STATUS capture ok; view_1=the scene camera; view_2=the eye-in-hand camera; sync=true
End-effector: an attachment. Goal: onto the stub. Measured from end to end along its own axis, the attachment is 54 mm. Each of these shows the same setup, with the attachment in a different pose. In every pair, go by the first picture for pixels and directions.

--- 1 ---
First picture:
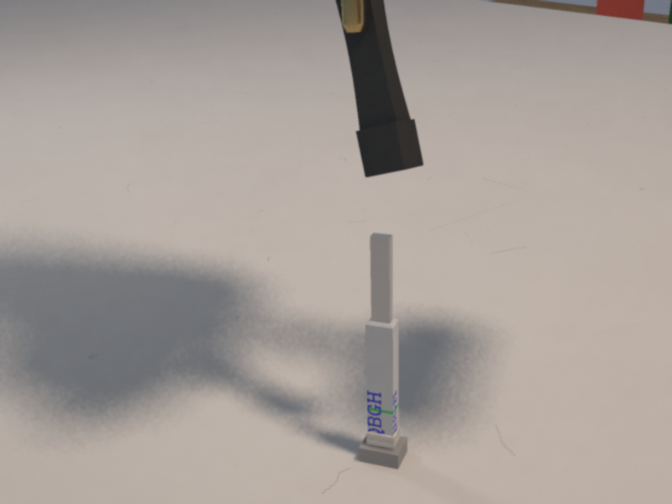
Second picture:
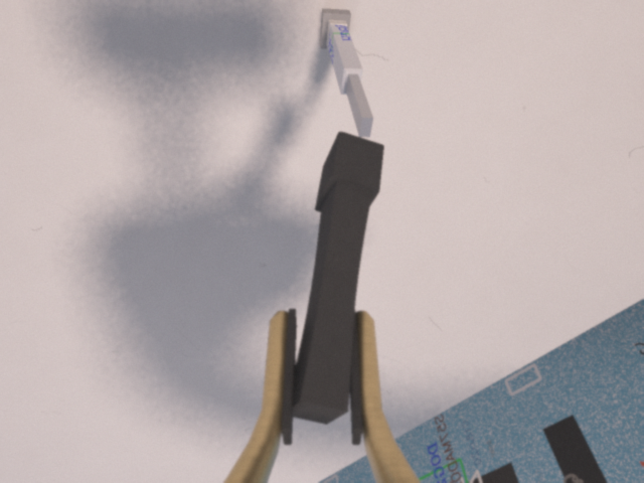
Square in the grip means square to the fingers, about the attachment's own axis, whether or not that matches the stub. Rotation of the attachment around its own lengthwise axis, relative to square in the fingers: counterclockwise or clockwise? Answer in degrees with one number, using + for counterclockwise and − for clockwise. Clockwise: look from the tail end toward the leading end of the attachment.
-16
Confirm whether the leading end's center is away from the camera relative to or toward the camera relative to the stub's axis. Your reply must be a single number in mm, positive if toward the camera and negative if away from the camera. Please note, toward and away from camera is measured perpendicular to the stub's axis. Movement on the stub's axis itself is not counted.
-5
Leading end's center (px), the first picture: (394, 171)
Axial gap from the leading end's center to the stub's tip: 16 mm

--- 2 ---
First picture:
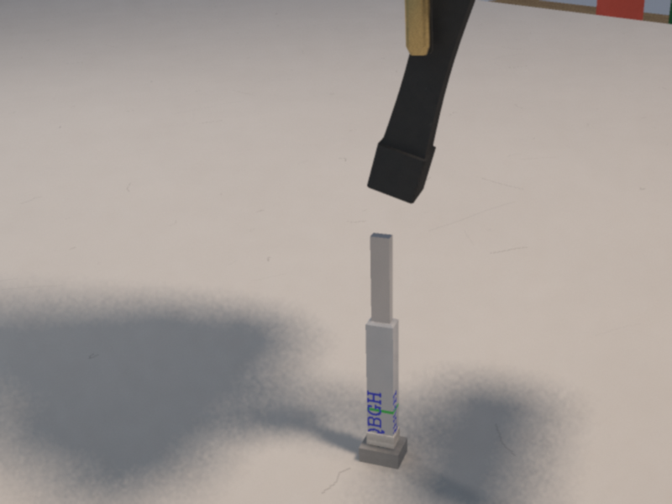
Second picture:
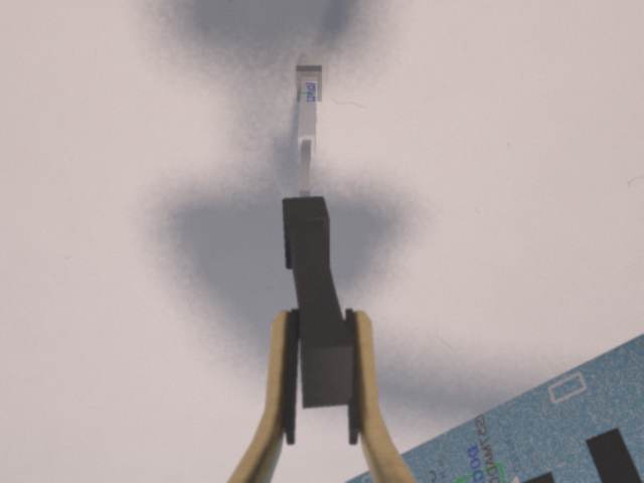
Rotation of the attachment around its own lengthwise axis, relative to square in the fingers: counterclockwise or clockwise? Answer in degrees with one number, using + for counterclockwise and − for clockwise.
1
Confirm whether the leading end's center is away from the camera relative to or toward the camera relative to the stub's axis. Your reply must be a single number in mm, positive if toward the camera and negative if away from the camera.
1
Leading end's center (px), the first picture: (395, 188)
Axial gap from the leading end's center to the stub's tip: 13 mm

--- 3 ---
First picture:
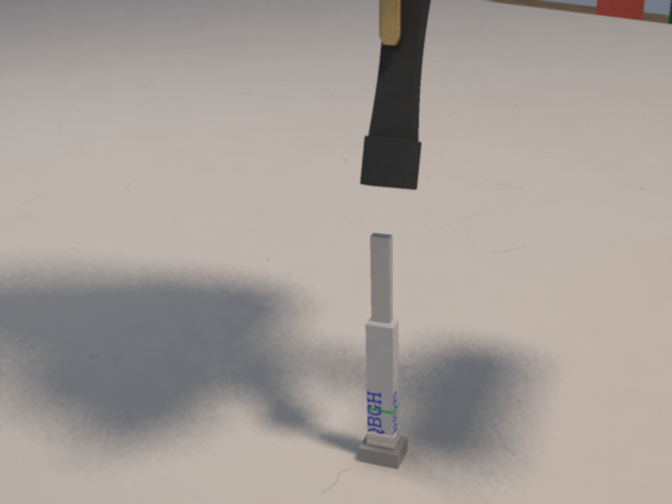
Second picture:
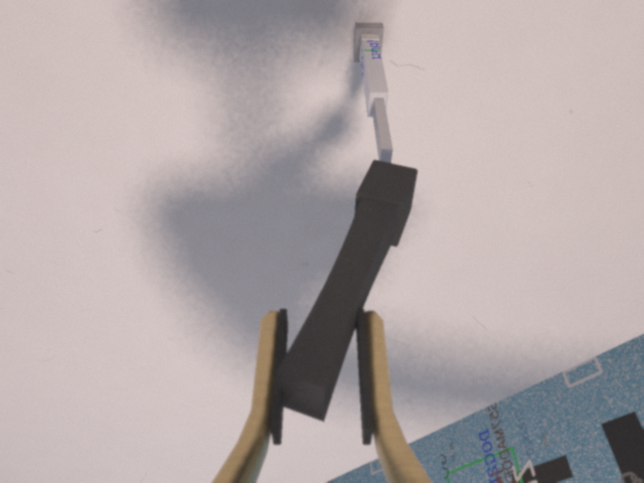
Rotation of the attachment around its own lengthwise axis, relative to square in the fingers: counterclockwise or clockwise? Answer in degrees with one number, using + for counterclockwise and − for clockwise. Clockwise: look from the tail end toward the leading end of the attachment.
0
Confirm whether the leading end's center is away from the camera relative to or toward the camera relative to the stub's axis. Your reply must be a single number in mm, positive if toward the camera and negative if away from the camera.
1
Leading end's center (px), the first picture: (388, 187)
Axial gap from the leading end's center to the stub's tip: 13 mm
